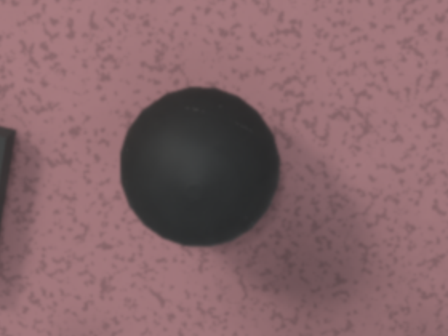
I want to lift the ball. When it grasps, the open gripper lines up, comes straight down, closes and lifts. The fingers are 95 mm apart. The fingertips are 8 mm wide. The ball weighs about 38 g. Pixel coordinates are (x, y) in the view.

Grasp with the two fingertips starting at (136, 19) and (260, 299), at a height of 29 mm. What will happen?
It's held firmly, and lifts cleanly.
